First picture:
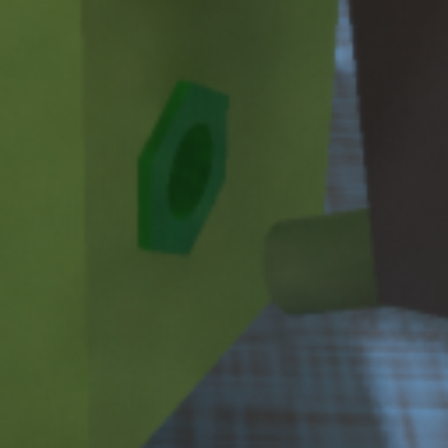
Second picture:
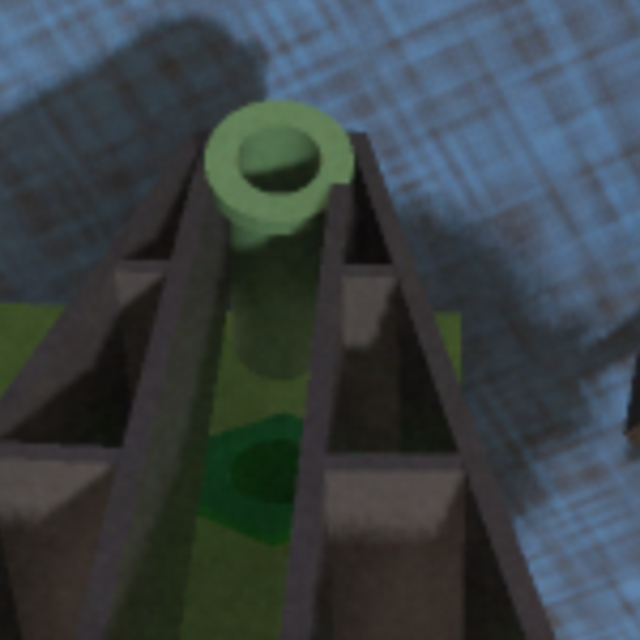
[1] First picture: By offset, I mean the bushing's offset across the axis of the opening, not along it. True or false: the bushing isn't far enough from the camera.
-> False
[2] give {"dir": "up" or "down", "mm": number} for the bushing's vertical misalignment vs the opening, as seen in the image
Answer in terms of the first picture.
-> {"dir": "down", "mm": 6.3}
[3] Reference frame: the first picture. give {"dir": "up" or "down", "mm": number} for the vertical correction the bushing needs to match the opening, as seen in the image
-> {"dir": "up", "mm": 6.3}
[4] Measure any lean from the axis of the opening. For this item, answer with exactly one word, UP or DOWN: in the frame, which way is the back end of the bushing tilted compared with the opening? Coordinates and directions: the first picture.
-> UP
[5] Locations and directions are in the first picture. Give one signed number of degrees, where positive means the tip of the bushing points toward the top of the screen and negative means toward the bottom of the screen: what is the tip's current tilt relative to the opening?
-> -18
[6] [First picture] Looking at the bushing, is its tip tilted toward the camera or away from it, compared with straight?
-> away
